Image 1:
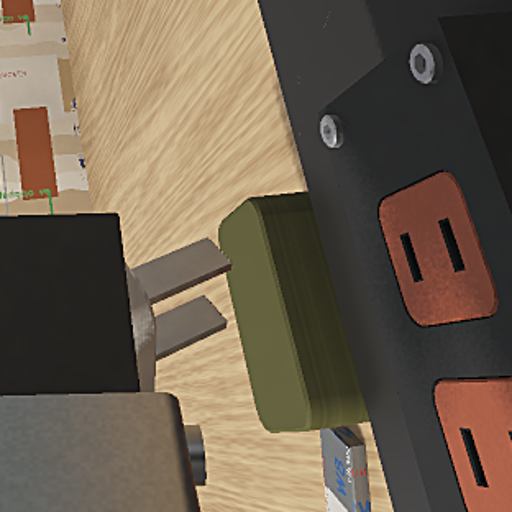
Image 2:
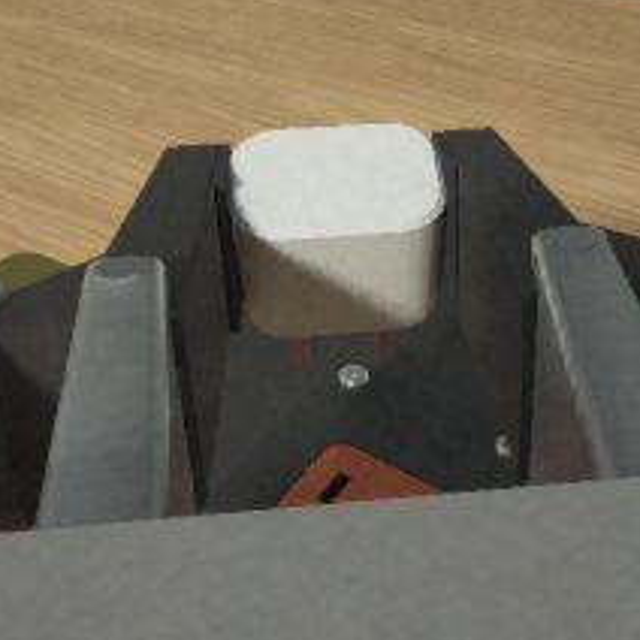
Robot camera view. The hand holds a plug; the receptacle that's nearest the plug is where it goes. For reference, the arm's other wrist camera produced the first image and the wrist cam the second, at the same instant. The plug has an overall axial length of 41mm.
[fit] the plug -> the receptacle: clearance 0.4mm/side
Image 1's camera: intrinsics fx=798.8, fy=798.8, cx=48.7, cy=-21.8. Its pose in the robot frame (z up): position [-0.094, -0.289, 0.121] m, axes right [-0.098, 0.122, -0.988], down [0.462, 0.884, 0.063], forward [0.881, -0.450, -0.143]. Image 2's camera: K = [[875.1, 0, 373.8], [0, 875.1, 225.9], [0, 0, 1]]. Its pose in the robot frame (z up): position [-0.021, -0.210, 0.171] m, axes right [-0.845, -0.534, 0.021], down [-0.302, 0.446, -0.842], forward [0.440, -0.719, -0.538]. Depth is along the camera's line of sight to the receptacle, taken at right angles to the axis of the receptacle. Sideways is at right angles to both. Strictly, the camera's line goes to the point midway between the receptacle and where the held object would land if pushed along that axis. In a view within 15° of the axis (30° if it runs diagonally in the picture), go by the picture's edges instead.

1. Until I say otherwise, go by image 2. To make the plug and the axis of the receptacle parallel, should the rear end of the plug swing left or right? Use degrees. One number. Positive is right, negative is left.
1

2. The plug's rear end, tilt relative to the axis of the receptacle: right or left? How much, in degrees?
left, 1 degree
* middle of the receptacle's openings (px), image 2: [363, 503]
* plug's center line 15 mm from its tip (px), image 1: [139, 317]

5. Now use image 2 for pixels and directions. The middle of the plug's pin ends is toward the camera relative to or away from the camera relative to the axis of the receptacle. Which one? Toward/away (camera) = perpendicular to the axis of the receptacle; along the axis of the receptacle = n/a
away

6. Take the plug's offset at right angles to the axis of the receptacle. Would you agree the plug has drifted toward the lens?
No

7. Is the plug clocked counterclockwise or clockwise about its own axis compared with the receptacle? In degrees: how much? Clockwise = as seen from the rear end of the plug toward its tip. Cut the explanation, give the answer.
counterclockwise, 38 degrees

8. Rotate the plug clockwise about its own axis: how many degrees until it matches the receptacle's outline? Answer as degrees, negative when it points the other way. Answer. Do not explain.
38
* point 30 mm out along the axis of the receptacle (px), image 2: [366, 379]
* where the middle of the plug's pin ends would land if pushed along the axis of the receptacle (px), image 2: [341, 493]
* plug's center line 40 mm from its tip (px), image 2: [336, 177]
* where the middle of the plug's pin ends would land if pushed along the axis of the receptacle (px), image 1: [417, 257]

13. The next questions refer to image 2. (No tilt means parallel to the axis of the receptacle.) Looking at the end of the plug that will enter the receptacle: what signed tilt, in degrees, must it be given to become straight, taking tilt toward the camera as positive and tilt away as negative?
17°

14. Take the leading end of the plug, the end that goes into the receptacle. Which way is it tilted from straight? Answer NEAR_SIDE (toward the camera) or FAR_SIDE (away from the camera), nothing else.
FAR_SIDE
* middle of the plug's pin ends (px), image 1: [218, 281]

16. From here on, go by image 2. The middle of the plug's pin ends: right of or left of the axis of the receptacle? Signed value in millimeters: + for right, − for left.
-4.0

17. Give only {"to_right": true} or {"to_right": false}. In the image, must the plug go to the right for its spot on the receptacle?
{"to_right": true}
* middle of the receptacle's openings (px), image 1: [430, 251]
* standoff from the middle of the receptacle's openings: 34.9 mm
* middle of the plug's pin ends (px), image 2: [341, 347]
